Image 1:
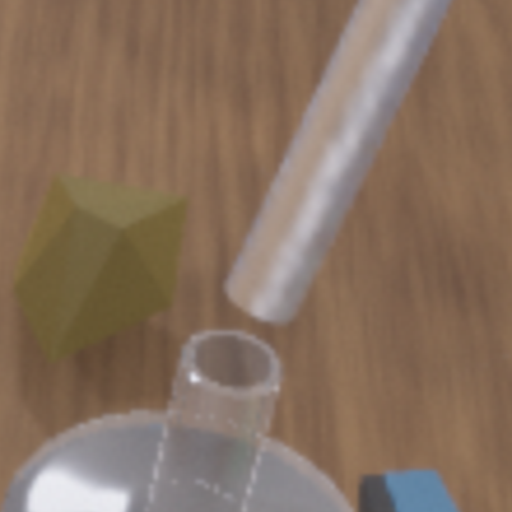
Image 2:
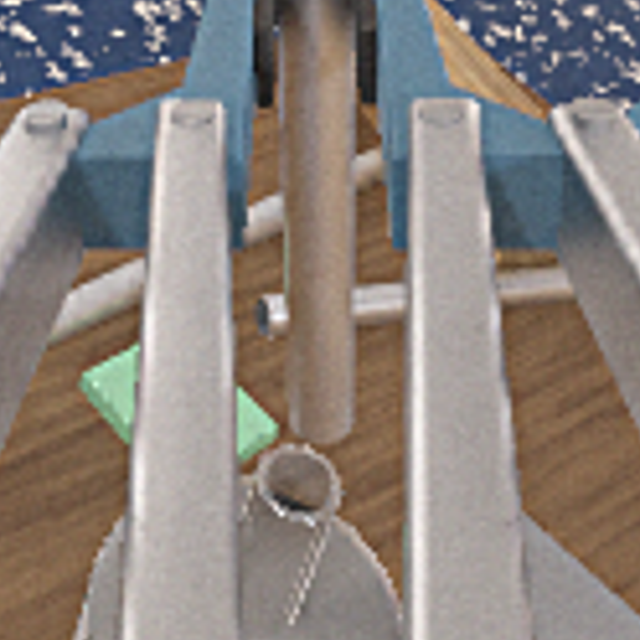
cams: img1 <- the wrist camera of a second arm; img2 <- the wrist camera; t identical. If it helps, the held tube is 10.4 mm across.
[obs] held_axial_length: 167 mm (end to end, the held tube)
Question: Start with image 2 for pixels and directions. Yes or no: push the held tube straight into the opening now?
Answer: No. Tilt the held tube's back end 15° to the right, pivoting on its tip. Shift the held tube 2.2 mm toward the viewer. Then guide it straight in.
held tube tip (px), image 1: (260, 299)
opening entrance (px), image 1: (232, 361)
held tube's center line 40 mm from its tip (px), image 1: (384, 43)
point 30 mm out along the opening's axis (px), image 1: (274, 186)
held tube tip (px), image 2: (320, 418)
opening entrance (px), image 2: (299, 481)
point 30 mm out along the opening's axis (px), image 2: (346, 351)
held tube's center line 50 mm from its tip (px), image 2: (316, 152)
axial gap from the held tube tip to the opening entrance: 12.6 mm
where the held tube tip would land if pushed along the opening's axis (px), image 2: (302, 470)
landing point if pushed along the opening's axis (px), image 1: (242, 369)
